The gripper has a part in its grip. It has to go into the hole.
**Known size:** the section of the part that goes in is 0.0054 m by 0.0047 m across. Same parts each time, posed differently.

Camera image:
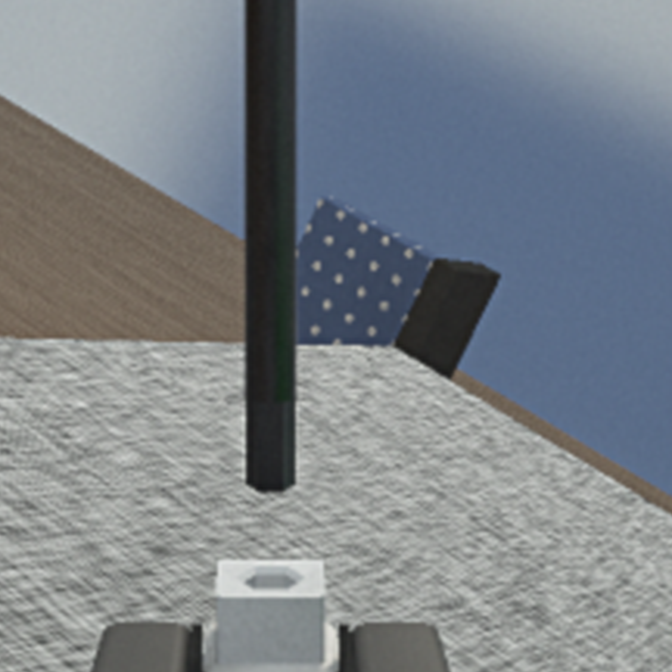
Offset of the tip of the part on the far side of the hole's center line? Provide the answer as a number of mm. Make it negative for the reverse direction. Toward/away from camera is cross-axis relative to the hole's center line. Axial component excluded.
0.0

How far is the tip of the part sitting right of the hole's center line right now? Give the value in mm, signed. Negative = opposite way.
0.0

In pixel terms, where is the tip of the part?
(270, 486)

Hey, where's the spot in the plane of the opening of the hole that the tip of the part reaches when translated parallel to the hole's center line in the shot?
(270, 577)

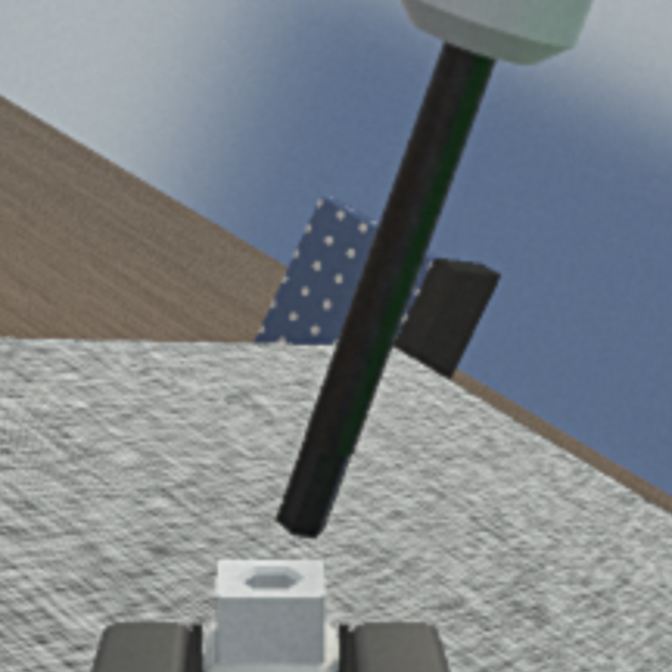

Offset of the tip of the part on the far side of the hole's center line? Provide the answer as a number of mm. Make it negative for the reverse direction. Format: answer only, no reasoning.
-6.0

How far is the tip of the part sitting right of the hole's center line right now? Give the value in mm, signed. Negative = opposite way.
3.0

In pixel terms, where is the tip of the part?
(298, 528)

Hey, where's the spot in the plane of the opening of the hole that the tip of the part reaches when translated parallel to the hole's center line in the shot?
(298, 599)

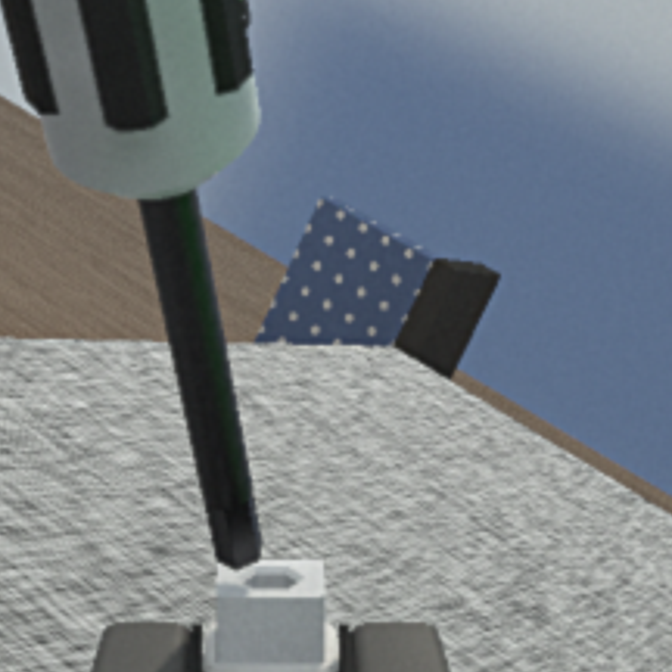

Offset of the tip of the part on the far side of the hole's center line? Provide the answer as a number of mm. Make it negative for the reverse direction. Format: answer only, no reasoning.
-0.4

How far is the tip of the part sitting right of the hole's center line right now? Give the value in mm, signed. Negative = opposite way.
-3.3

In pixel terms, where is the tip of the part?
(240, 553)

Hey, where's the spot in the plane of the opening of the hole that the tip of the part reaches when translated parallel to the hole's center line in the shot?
(240, 578)

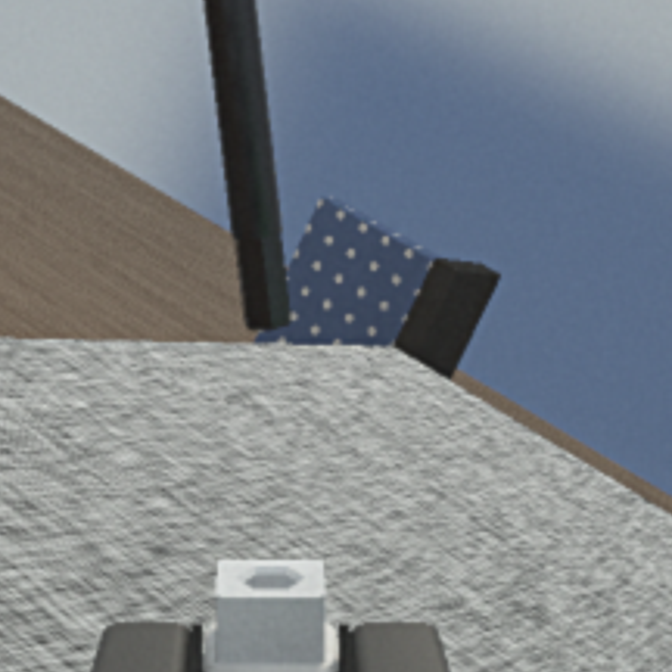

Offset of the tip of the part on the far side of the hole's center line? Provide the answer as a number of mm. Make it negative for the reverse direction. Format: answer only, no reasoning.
1.5

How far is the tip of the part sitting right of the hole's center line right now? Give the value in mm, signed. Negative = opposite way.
-0.3

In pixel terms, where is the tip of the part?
(268, 325)

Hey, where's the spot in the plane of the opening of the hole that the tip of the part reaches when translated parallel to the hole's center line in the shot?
(268, 572)

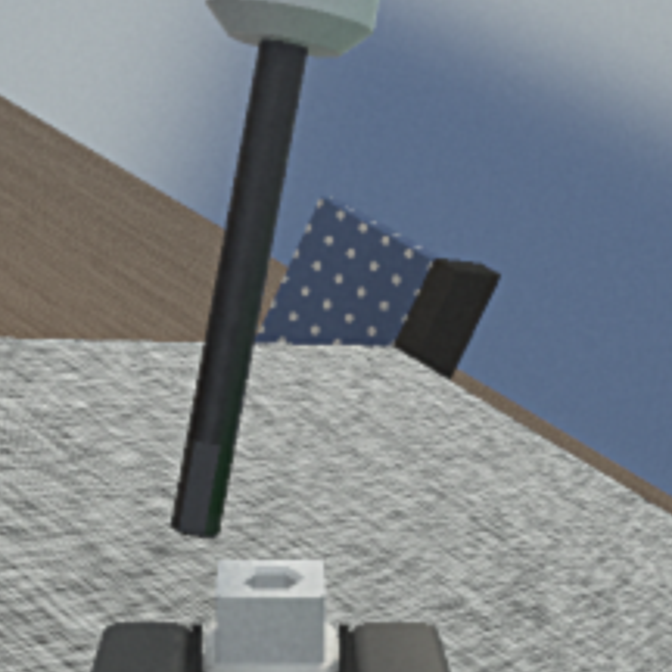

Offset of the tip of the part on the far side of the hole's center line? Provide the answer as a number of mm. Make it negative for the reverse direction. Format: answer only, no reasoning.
-0.1

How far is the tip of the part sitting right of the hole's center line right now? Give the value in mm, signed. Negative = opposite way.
-8.2

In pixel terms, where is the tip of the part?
(194, 533)

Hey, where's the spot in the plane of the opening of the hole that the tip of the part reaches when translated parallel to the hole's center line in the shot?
(194, 578)

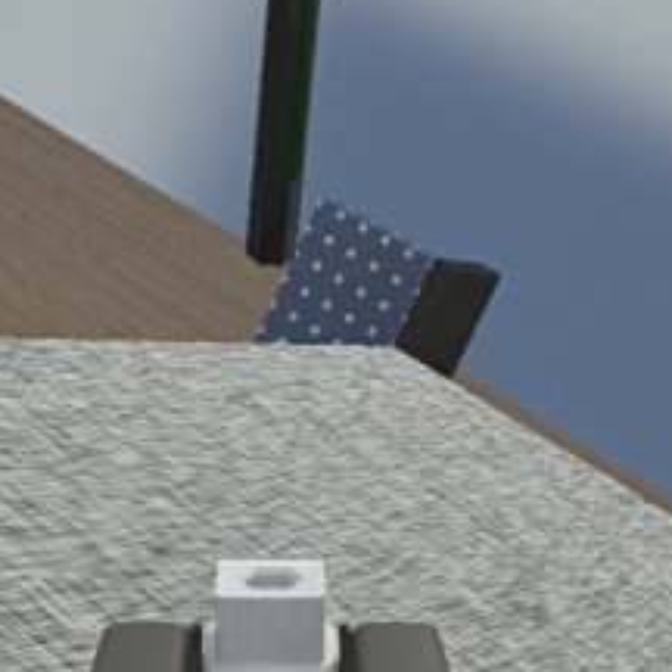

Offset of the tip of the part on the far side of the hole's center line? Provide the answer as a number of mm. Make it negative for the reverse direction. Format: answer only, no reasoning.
4.5

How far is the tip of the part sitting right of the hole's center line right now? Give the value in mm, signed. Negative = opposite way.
-0.1

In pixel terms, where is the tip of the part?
(270, 258)

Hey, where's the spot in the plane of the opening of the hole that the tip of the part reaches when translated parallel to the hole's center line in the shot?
(270, 562)
